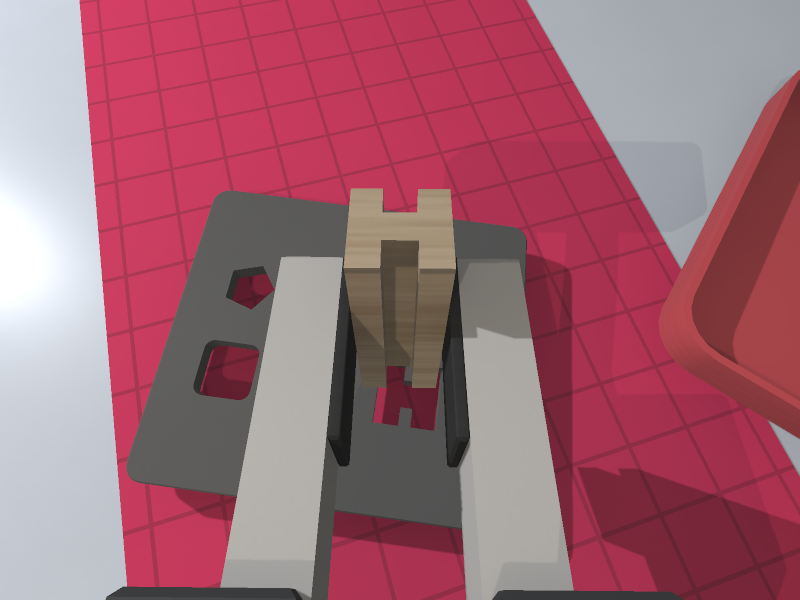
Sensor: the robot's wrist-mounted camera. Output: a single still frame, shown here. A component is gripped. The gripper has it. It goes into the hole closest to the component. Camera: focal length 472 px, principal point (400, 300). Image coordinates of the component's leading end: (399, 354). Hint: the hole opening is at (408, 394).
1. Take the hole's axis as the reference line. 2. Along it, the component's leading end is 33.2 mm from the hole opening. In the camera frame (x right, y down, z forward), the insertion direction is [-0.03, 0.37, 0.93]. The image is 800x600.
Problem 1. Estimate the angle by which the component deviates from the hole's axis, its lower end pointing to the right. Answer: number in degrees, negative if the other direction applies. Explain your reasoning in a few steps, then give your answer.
Lower end at (399, 354)
30 mm back along its center line: (399, 280)
If it were straight, that would be at (404, 309)
The difference has a component of 4.0 px to the left
At about 5.58 px/mm, that's 4.0 / 5.58 = 0.7 mm
Its top leans asin(0.7 / 30) = 1° that way, so its lower end points to the right
Answer: 1
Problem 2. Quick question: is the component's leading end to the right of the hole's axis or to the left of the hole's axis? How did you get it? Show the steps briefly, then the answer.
Lower end at (399, 354), hole at (408, 394)
Gap along the axis ≈ 33.2 mm
Pushed straight in, it lands at (396, 384)
Its miss has a component of 11.8 px to the left
Scale that way ≈ 3.34 px/mm
Offset = 11.8 / 3.34 = 3.5 mm
Answer: Left
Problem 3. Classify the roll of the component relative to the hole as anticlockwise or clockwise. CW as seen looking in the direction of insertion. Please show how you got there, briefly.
Across its lower end, its midline runs from (364, 354) to (434, 355)
Matched to the hole, that would run from (364, 350) to (434, 359)
So it's rolled about 7° anticlockwise
Answer: Anticlockwise
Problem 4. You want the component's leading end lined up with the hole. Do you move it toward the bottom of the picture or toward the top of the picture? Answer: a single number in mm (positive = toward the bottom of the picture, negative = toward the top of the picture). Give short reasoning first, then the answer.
Lower end at (399, 354), hole at (408, 394)
Gap along the axis ≈ 33.2 mm
Pushed straight in, it lands at (396, 384)
Its miss has a component of 10.2 px toward the top of the picture
Scale that way ≈ 3.34 px/mm
Offset = 10.2 / 3.34 = 3.1 mm
Answer: 3.1
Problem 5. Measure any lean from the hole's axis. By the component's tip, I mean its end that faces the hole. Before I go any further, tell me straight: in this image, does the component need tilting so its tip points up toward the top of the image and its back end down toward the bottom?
Yes
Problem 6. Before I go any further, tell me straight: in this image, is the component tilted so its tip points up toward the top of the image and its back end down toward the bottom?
No
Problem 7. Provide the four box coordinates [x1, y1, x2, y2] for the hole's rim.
[372, 360, 442, 430]
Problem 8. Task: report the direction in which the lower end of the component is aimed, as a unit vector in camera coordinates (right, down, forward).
[0.00, 0.55, 0.84]
